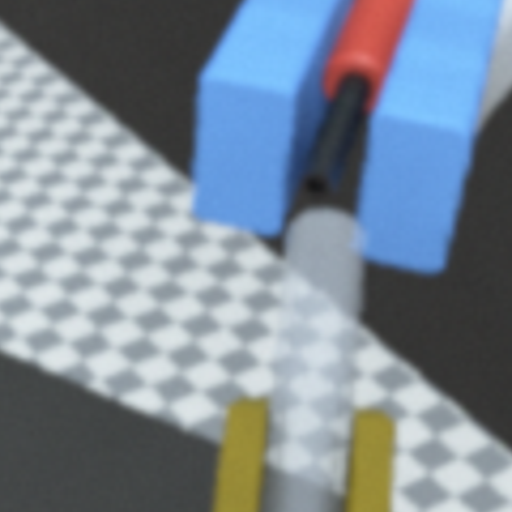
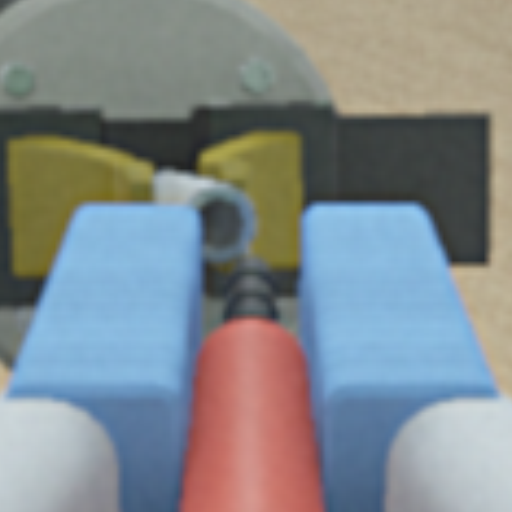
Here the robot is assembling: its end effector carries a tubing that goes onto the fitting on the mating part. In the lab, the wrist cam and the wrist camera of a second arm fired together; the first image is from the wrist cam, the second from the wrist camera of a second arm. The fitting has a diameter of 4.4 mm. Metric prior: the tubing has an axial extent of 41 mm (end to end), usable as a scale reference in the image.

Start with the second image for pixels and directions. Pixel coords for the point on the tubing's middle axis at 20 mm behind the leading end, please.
[190, 212]
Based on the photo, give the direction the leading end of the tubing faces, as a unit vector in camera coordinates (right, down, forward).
[0.17, 0.16, -0.97]
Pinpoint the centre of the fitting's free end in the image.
[250, 274]
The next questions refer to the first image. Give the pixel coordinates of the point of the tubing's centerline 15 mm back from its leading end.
[315, 365]
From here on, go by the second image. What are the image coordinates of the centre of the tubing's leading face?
[218, 224]
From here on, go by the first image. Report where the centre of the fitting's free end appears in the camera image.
[316, 186]
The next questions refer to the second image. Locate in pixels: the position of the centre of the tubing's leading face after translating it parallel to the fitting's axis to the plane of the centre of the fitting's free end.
[216, 256]
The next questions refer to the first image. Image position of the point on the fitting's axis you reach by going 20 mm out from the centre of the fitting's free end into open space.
[266, 312]
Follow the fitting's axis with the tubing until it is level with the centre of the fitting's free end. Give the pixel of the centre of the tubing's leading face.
[346, 179]
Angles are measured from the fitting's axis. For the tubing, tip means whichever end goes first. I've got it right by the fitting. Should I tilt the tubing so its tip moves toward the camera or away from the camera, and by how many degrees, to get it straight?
Tip away from the camera, 12.3°
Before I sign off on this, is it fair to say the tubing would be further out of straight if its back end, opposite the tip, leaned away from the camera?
Yes
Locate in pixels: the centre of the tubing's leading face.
[327, 231]
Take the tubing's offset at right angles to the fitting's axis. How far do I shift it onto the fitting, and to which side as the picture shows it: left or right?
3 mm to the left
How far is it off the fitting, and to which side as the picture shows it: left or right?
3 mm to the right
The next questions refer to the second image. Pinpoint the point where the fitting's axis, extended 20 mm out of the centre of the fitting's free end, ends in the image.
[250, 204]
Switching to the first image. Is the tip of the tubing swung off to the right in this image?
No.
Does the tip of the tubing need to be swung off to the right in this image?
Yes.
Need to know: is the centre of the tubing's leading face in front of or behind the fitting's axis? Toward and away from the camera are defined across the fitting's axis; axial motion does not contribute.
In front
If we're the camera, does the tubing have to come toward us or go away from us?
away from us
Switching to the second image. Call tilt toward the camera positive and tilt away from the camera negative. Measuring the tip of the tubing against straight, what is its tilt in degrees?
+14.5°
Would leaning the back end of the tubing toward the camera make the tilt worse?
No
